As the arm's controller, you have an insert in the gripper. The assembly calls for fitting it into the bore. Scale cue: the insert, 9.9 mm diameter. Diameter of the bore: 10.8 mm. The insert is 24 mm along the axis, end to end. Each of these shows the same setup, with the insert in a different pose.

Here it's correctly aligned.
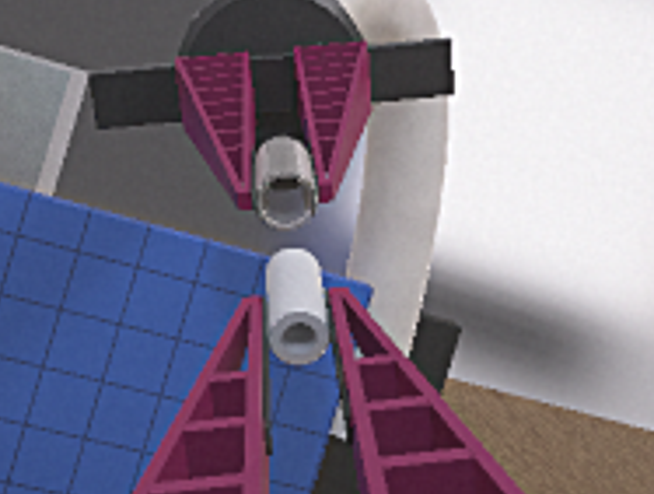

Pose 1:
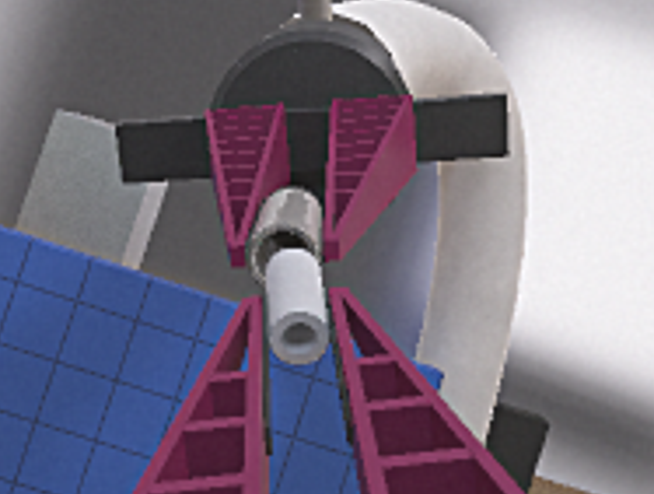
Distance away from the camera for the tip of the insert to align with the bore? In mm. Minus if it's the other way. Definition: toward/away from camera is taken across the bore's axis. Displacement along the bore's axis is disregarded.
1.1
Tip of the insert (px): (293, 273)
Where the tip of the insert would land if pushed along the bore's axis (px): (296, 256)

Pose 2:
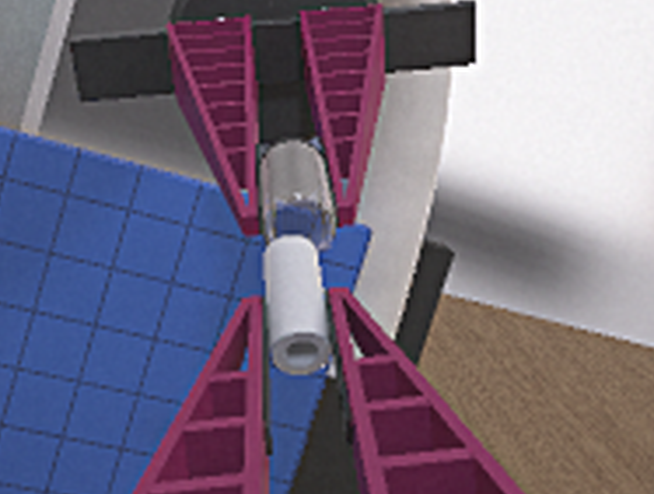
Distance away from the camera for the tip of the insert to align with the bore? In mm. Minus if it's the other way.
-0.7
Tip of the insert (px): (290, 257)
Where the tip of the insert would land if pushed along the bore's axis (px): (288, 233)

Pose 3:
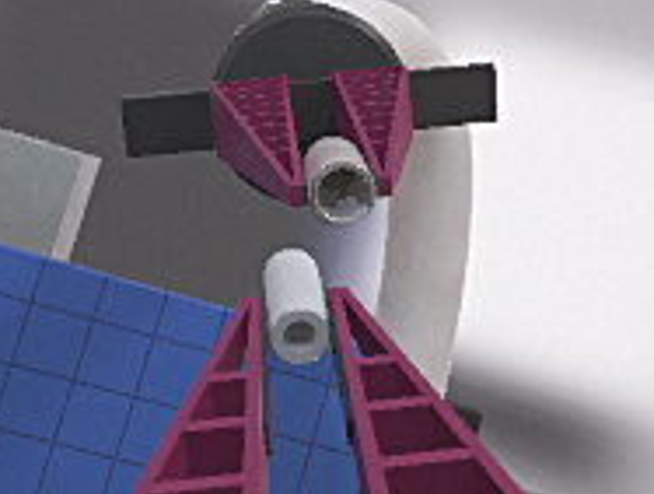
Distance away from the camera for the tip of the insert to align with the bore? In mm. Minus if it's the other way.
-6.6
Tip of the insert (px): (290, 274)
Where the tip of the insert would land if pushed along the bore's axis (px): (287, 237)

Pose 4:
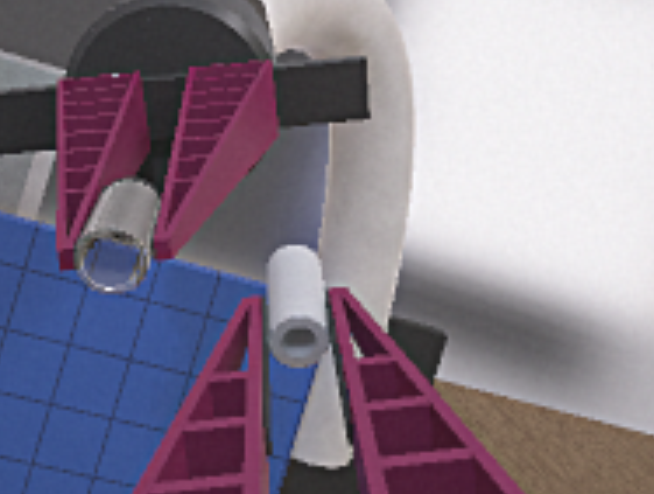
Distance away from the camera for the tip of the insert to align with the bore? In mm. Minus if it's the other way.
7.3
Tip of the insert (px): (294, 269)
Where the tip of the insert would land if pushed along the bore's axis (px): (292, 249)

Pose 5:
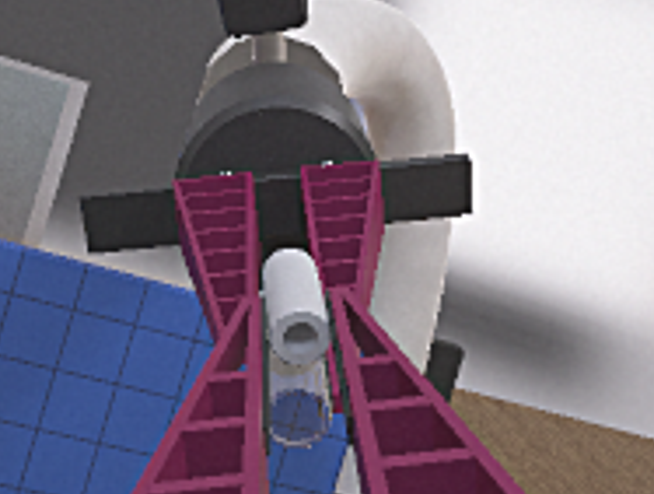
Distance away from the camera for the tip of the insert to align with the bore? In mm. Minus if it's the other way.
33.7
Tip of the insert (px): (289, 273)
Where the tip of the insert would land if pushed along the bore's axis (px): (288, 263)

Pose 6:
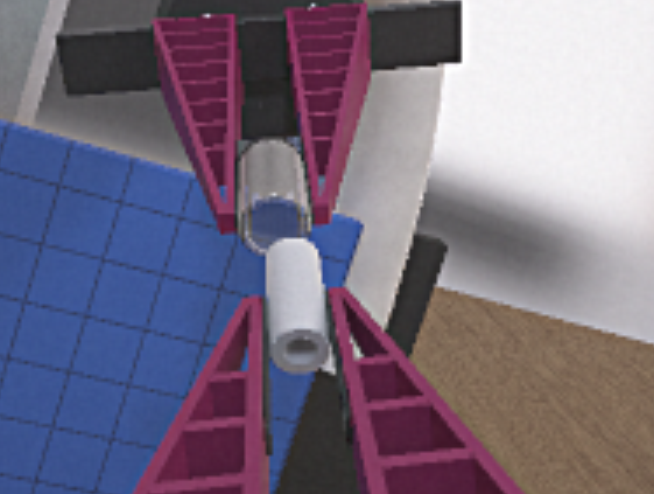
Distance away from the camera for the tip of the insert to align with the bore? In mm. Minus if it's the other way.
-0.7
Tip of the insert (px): (292, 259)
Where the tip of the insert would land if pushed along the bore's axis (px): (289, 229)
